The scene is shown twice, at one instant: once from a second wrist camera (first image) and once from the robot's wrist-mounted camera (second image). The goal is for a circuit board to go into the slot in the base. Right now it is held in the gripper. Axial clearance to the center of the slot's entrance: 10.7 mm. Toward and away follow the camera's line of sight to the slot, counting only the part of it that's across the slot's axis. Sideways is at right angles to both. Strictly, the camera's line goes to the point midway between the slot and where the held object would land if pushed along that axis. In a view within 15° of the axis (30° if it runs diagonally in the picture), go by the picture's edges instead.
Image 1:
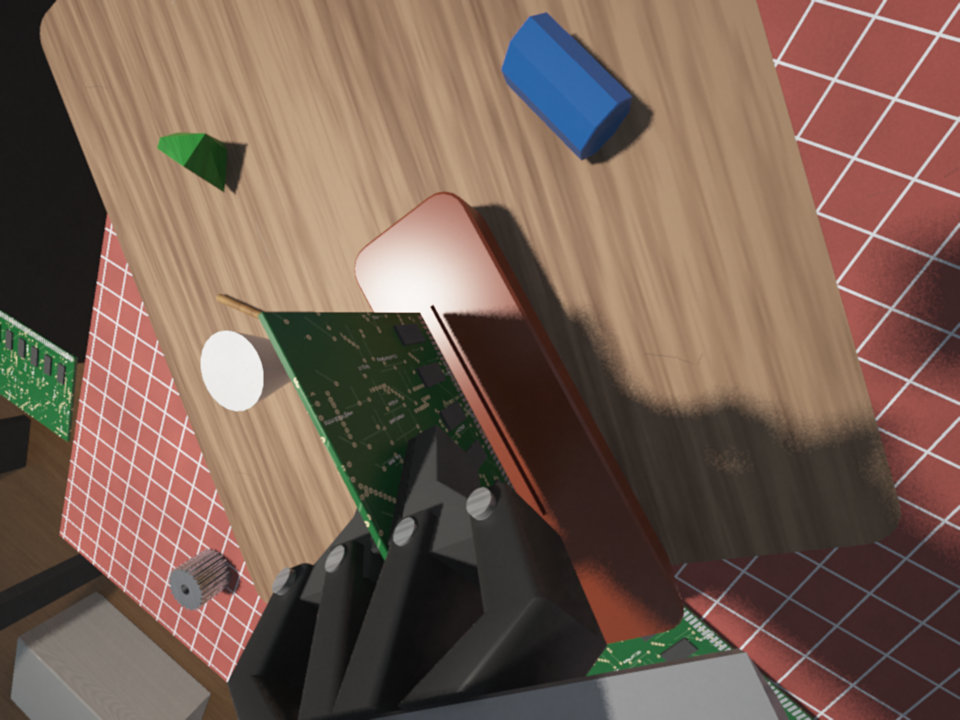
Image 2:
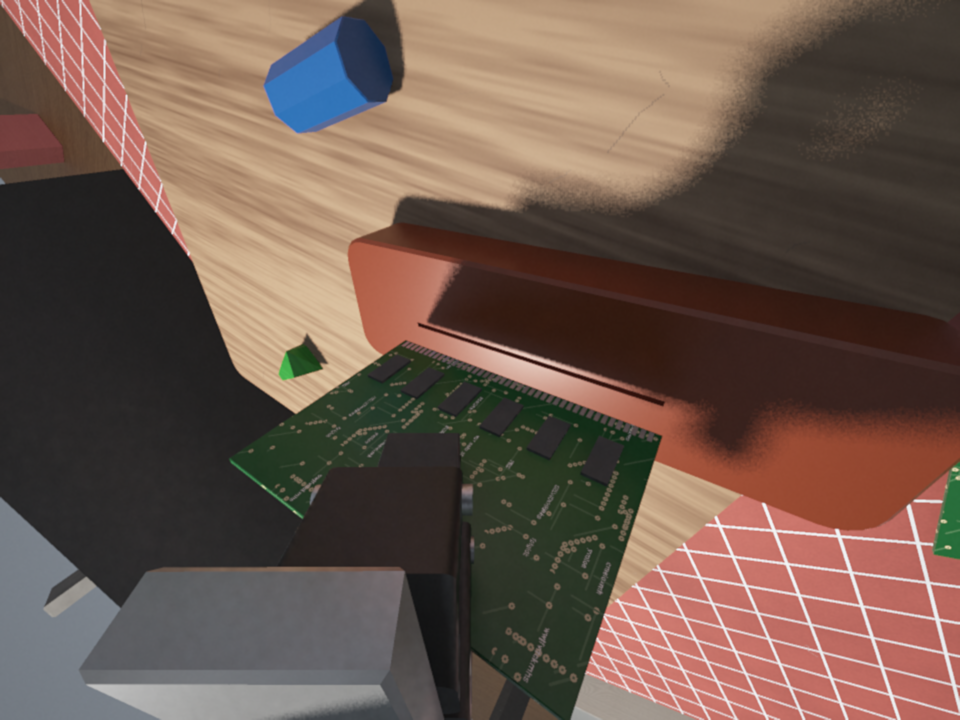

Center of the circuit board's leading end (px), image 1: [478, 425]
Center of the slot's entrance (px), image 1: [488, 410]
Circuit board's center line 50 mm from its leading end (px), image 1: [411, 490]
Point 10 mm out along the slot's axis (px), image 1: [480, 417]
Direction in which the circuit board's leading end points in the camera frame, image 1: [0.30, -0.14, 0.94]
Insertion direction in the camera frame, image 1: [0.30, -0.16, 0.94]
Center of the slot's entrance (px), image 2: [522, 358]
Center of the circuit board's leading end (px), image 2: [512, 381]
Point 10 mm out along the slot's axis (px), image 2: [508, 373]
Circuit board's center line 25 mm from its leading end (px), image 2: [468, 430]
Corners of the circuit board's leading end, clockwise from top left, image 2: [410, 341], [654, 432], [652, 436], [410, 344]
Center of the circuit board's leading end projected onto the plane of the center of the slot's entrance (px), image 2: [527, 364]
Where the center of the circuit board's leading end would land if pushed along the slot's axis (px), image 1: [487, 416]
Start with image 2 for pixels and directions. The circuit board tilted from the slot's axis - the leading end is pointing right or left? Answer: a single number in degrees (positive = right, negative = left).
+1
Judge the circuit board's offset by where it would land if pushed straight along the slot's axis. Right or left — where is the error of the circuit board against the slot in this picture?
Right
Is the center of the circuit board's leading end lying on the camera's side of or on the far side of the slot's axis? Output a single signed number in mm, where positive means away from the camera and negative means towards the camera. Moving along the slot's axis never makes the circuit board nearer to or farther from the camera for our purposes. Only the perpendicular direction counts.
+0.6
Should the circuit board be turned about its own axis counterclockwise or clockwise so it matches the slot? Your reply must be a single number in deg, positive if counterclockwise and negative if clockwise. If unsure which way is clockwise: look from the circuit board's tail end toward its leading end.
0
